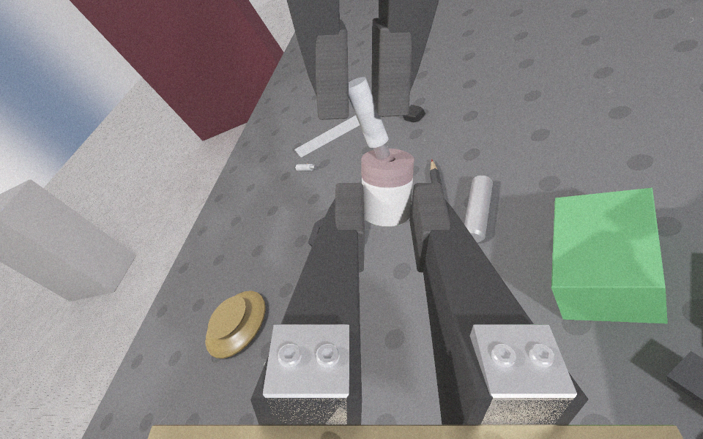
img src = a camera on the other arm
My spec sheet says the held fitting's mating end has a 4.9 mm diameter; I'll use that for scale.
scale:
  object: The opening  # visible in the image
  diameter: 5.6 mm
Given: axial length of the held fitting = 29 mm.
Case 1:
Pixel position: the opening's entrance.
(387, 158)
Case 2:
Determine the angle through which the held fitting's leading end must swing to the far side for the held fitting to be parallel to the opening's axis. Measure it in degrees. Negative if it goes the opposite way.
-5
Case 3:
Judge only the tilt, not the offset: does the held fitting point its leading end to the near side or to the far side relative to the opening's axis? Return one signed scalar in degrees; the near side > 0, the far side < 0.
-5
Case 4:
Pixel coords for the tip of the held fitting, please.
(383, 156)
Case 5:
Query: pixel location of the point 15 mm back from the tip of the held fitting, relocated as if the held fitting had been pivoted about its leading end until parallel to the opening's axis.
(384, 115)
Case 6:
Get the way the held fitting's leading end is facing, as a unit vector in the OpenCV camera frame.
[0.37, 0.76, 0.53]
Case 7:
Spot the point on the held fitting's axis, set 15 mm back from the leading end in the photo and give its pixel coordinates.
(369, 119)
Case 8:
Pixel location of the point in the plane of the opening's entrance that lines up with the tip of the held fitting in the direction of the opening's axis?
(383, 158)
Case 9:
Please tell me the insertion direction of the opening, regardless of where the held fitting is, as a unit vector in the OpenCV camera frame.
[0.02, 0.85, 0.53]
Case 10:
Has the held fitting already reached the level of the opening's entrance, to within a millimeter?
Yes
